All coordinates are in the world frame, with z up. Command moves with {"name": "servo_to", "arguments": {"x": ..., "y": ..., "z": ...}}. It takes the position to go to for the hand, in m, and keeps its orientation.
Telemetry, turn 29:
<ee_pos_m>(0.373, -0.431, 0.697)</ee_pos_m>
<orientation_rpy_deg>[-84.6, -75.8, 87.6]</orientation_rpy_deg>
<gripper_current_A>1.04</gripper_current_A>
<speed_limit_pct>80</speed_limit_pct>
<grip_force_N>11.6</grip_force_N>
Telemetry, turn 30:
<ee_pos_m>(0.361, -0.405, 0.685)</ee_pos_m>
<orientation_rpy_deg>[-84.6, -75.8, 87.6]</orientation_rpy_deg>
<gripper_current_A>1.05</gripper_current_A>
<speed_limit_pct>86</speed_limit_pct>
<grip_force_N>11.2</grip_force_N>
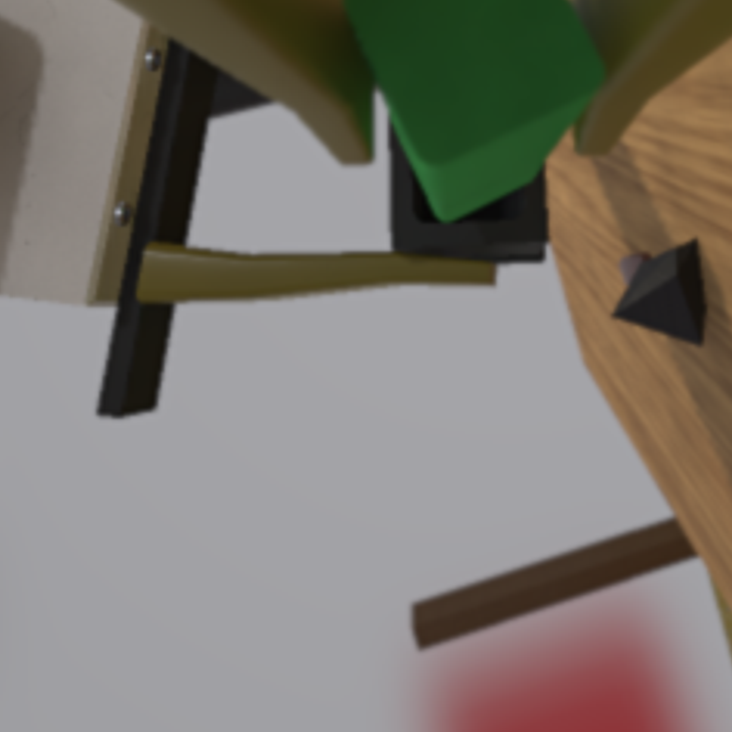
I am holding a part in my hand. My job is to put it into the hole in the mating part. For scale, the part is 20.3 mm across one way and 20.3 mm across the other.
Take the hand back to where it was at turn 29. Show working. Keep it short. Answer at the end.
Now at (0.361, -0.405, 0.685)
Move by (0.012, -0.026, 0.012)
x: 0.361 + 0.012 = 0.373
y: -0.405 - 0.026 = -0.431
z: 0.685 + 0.012 = 0.697
Final answer: {"name": "servo_to", "arguments": {"x": 0.373, "y": -0.431, "z": 0.697}}
